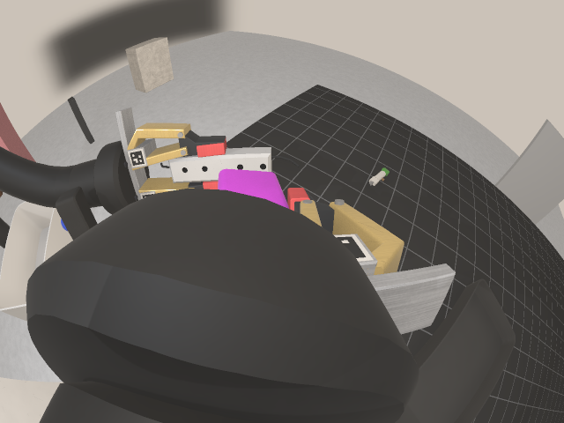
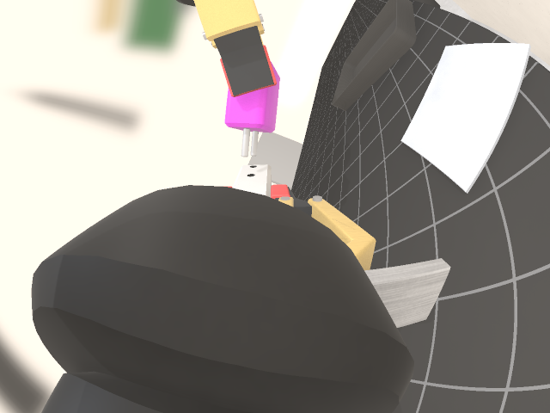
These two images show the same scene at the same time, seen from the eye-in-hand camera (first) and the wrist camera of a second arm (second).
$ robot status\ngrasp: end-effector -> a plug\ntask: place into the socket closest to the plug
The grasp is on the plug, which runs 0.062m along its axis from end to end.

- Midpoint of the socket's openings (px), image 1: [251, 166]
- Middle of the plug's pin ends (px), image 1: [243, 171]
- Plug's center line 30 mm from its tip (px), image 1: [247, 193]
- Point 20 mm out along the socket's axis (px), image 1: [248, 177]
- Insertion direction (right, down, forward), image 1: [-0.02, -0.56, 0.83]
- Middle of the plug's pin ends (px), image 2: [249, 156]
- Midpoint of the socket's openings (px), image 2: [252, 170]
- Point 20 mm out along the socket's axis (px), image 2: [250, 142]
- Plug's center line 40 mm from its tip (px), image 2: [254, 97]
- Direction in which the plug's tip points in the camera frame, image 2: [-0.10, 0.96, 0.27]
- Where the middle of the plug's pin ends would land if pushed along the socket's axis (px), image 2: [250, 172]
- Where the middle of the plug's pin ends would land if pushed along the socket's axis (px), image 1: [245, 166]
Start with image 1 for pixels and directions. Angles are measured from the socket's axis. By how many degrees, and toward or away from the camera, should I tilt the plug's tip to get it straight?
2 degrees, away from the camera.
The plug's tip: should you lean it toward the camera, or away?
away
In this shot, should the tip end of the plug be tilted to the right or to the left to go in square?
It should be tilted to the right.
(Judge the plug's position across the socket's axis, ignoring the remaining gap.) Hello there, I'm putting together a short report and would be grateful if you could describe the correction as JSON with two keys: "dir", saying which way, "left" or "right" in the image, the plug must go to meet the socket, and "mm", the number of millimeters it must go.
{"dir": "right", "mm": 5}
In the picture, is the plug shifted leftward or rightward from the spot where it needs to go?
It's shifted leftward.
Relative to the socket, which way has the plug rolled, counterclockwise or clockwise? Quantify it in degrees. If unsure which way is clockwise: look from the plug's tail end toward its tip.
Clockwise, 12°
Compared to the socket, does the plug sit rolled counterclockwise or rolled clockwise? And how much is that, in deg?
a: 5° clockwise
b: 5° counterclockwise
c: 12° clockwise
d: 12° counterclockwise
c
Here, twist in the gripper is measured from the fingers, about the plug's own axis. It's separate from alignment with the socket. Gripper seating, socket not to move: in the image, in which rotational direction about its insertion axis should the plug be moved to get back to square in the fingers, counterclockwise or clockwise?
Counterclockwise
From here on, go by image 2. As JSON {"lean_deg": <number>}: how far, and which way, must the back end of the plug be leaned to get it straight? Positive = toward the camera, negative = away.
{"lean_deg": 12}
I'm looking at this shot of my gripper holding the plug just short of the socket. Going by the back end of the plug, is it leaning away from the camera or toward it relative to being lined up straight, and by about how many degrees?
Away from the camera, 12°
